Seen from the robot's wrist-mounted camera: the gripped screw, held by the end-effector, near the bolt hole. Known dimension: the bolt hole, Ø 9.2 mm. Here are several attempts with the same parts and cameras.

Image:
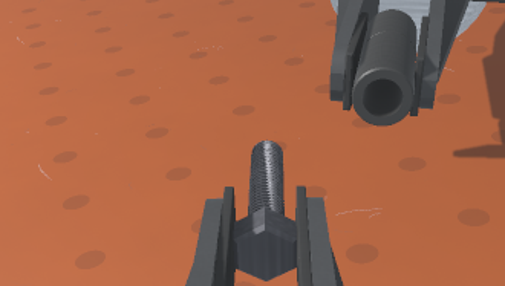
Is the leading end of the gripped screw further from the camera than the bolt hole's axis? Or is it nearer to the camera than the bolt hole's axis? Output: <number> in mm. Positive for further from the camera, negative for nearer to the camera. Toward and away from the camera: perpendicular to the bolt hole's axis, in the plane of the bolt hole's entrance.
21.7

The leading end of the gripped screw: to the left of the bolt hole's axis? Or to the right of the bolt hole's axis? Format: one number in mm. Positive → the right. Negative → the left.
-22.5

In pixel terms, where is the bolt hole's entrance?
[382, 98]

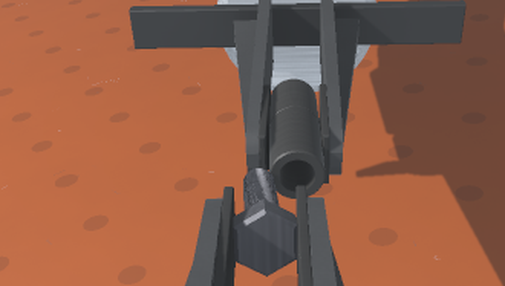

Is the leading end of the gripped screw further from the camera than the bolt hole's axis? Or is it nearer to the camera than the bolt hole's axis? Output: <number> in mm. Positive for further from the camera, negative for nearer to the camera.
1.2

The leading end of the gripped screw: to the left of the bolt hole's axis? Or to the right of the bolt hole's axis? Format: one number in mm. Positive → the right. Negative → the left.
-9.7

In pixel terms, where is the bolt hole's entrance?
[297, 176]

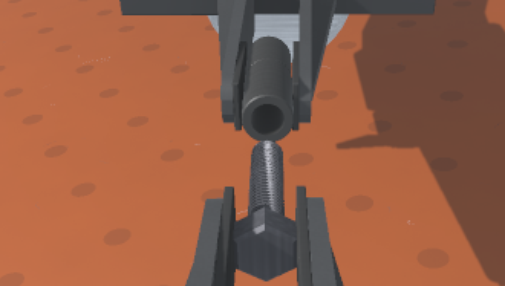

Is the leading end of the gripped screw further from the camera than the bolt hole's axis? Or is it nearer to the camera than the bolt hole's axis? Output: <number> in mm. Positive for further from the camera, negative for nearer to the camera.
0.0

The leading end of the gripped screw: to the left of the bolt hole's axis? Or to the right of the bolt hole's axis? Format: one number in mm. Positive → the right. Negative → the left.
0.0

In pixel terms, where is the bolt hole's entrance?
[267, 119]

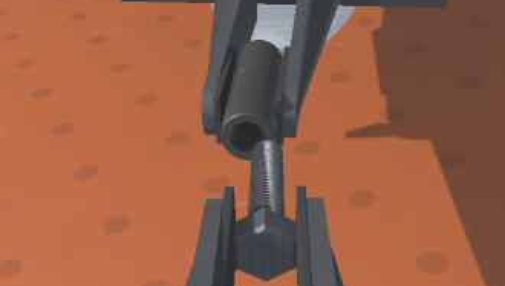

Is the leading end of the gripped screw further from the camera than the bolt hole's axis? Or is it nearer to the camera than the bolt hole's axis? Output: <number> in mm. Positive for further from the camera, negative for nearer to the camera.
-2.1

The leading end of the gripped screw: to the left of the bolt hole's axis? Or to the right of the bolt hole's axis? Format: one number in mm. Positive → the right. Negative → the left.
5.4

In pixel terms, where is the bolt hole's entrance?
[247, 138]

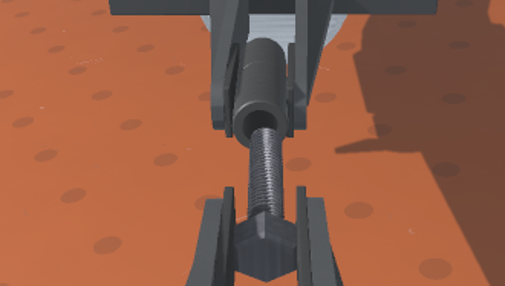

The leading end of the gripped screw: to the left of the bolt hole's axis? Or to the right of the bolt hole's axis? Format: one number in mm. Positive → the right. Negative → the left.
1.5

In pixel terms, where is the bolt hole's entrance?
[260, 126]

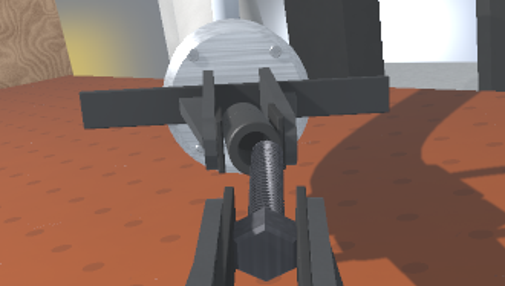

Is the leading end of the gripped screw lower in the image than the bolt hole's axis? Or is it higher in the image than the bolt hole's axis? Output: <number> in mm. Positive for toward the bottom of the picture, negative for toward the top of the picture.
-0.1

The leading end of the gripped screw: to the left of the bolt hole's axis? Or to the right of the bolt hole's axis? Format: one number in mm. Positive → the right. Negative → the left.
2.2

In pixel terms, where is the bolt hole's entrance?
[255, 149]

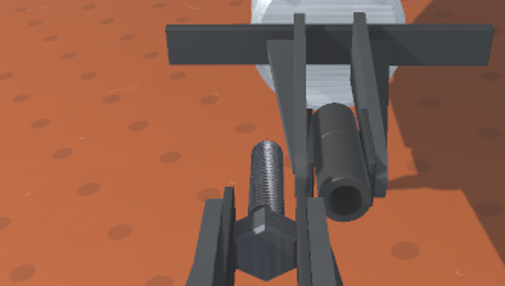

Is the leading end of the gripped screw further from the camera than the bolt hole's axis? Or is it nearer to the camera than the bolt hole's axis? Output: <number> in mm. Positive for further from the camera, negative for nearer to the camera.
-16.2

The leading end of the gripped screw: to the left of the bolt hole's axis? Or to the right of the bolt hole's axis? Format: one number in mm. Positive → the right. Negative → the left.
-18.8

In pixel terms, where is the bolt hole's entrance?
[345, 200]

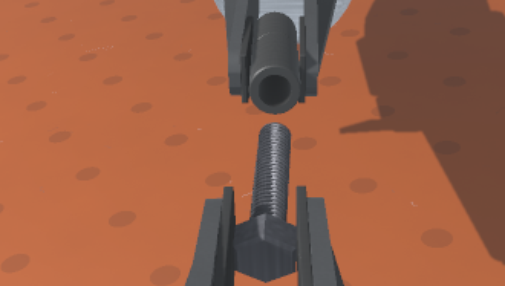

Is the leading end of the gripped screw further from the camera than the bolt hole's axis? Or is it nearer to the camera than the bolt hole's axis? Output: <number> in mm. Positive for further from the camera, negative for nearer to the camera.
0.3

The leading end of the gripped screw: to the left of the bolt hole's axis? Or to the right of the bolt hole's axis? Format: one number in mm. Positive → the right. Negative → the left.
0.0

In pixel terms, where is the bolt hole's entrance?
[274, 90]
